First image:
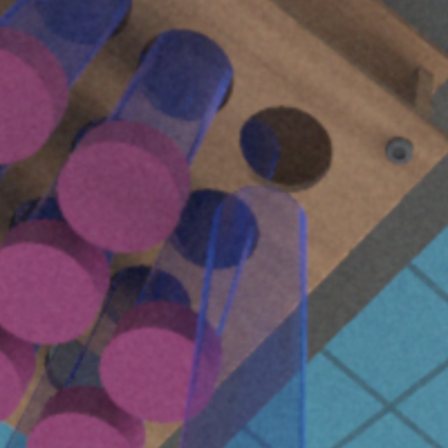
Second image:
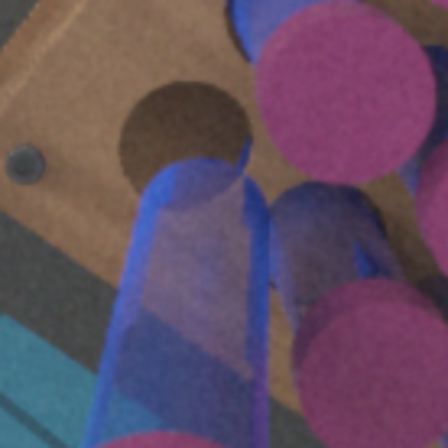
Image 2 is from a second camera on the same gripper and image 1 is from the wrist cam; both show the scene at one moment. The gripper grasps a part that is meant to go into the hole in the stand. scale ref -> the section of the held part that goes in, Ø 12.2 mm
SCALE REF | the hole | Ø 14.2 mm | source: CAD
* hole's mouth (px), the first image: (284, 150)
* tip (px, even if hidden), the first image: (260, 223)
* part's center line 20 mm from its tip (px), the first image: (253, 309)
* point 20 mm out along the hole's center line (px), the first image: (262, 218)
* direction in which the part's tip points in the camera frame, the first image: [0.00, -0.44, 0.90]
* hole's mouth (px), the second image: (187, 146)
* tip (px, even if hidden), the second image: (204, 218)
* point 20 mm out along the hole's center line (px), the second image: (202, 206)
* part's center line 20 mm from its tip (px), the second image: (194, 298)
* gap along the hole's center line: 22.3 mm
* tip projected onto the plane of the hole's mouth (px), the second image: (187, 151)
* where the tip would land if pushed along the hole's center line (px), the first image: (284, 147)
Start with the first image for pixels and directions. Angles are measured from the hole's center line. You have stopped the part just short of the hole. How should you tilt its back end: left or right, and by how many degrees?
Left, 6.5°
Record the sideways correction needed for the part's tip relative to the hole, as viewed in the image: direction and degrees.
Right, 6.5°
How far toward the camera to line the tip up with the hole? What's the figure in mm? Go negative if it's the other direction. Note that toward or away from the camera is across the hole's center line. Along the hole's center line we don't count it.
-0.5
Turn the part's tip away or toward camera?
toward
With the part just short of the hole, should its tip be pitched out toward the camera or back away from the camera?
Out toward the camera
